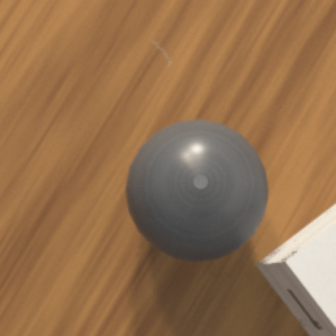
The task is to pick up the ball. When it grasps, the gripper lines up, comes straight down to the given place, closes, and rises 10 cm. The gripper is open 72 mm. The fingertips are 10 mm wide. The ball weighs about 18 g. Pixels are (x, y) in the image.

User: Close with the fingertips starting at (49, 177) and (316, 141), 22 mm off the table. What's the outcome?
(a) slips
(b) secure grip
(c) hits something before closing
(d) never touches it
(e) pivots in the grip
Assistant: b
